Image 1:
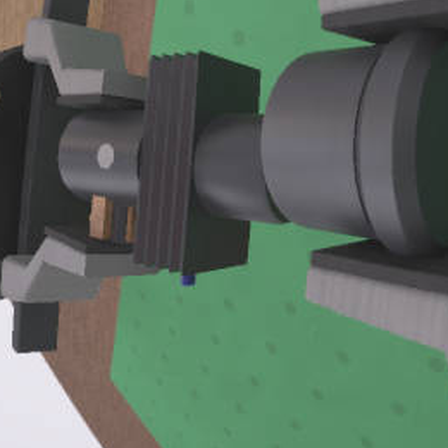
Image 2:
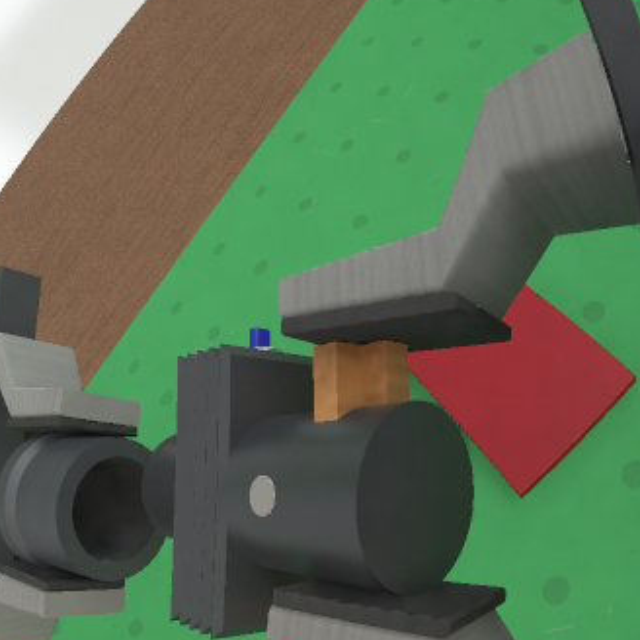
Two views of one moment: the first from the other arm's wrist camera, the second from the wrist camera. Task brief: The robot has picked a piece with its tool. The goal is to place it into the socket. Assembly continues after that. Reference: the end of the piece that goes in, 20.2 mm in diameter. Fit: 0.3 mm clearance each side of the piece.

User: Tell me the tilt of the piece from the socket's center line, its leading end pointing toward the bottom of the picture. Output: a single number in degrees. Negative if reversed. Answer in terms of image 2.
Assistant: 0
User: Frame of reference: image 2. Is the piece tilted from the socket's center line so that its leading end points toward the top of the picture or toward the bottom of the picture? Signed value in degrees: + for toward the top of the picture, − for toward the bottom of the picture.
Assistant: 0
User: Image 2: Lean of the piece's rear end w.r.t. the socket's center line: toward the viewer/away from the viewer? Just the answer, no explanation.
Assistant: Toward
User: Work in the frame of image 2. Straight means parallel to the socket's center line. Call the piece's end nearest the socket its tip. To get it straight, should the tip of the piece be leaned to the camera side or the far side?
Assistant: Lean it 13° to the camera side.
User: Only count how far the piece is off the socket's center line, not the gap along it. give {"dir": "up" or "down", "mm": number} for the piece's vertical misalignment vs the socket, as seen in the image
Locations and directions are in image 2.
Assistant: {"dir": "up", "mm": 6}
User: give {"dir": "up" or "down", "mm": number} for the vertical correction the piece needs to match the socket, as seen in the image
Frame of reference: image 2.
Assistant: {"dir": "down", "mm": 6}
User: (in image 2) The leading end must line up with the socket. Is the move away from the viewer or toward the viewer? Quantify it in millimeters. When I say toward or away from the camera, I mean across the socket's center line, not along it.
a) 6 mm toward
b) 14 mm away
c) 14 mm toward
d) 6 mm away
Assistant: a
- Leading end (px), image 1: [292, 169]
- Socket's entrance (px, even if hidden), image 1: [322, 140]
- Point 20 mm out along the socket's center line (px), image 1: [236, 136]
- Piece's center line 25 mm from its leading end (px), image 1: [185, 162]
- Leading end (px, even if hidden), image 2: [188, 486]
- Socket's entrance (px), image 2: [118, 510]
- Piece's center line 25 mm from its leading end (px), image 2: [272, 491]
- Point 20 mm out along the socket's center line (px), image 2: [189, 520]
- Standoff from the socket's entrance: 12 mm
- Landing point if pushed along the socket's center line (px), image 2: [147, 483]
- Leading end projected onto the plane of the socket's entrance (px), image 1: [344, 174]
